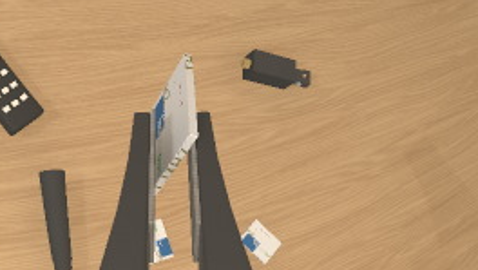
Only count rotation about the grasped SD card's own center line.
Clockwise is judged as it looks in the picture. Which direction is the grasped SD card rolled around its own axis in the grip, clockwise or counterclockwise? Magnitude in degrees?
clockwise, 24 deg
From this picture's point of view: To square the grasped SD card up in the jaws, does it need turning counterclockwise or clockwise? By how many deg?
counterclockwise, 24 deg
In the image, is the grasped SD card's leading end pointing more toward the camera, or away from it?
away
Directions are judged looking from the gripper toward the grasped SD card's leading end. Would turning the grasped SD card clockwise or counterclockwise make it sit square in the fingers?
counterclockwise
